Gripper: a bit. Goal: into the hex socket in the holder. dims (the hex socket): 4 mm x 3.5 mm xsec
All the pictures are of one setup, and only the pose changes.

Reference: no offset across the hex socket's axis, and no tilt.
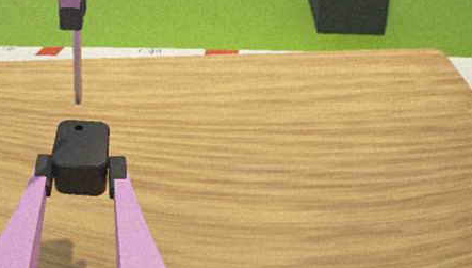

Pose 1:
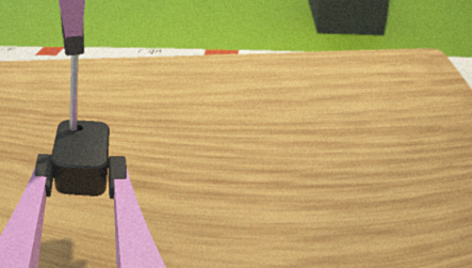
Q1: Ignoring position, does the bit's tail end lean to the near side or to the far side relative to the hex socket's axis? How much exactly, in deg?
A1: 18° to the far side
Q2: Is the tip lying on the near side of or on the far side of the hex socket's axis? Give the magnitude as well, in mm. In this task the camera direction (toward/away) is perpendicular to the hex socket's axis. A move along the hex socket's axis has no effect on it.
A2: 1.5 mm to the near side
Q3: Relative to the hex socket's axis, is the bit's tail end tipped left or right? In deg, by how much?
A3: 3° right
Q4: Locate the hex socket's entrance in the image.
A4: (78, 127)
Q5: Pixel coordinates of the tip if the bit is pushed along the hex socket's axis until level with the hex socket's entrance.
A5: (73, 130)

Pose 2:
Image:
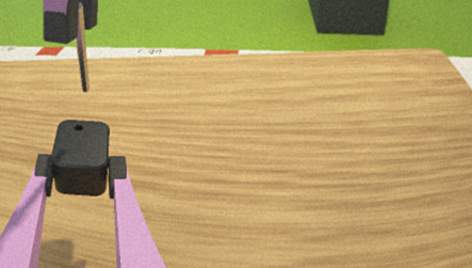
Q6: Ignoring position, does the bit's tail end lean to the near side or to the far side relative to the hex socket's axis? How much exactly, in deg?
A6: 25° to the near side
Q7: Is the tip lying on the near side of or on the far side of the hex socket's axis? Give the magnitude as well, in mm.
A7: 1.1 mm to the near side
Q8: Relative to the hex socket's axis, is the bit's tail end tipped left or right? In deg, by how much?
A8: 3° left
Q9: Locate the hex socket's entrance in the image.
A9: (78, 127)
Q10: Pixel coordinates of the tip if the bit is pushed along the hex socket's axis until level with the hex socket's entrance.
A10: (85, 129)

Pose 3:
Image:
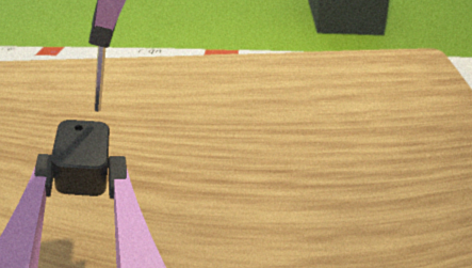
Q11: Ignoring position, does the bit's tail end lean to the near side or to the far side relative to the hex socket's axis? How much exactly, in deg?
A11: 0°
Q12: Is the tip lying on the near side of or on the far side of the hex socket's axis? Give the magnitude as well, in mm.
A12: 3.5 mm to the far side
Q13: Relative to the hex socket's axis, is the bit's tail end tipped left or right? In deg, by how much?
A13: 2° right
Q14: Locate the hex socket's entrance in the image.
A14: (78, 127)
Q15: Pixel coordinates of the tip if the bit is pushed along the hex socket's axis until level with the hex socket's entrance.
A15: (97, 122)

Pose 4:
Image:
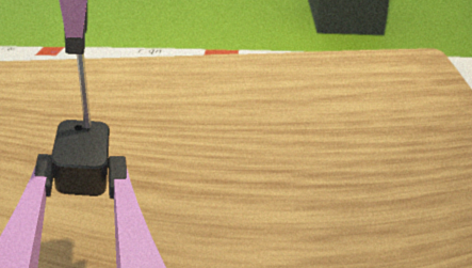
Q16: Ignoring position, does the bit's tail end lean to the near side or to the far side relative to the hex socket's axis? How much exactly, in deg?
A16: 21° to the far side
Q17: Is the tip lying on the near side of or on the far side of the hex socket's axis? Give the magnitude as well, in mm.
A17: 0.4 mm to the near side
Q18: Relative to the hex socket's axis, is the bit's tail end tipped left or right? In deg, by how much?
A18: 5° left
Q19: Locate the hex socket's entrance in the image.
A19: (78, 127)
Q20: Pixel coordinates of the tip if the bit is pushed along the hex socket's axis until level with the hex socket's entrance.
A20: (87, 128)

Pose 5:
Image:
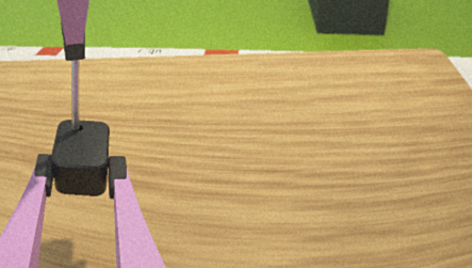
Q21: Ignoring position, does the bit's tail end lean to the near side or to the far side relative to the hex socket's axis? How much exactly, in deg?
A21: 12° to the far side
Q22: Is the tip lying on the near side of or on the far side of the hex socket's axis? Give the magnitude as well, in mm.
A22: 1.6 mm to the near side
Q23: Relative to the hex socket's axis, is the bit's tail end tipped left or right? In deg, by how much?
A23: 2° right
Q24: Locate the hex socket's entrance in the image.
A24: (78, 127)
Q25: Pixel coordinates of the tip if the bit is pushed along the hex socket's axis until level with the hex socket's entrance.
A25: (75, 130)

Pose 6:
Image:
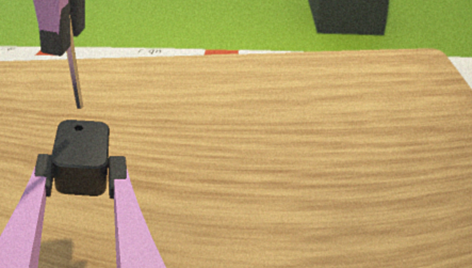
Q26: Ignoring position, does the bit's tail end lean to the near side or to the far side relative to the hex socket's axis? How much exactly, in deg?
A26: 14° to the near side
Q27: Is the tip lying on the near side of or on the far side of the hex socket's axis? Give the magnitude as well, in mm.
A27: 1.0 mm to the near side
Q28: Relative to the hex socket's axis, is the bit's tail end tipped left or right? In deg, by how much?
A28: 5° left
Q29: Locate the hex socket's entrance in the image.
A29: (78, 127)
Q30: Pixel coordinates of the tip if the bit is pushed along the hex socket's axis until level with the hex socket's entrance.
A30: (80, 129)

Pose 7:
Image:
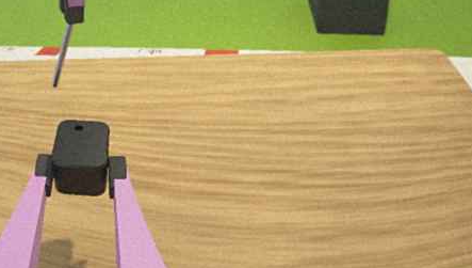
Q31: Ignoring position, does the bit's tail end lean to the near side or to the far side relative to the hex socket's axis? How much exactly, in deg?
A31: 5° to the far side
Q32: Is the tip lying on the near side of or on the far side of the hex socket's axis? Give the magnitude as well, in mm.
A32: 25.8 mm to the far side
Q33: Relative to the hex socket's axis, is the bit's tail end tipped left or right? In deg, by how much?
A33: 16° right
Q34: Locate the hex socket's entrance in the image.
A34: (78, 127)
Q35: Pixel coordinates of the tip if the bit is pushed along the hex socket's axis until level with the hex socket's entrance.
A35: (54, 92)
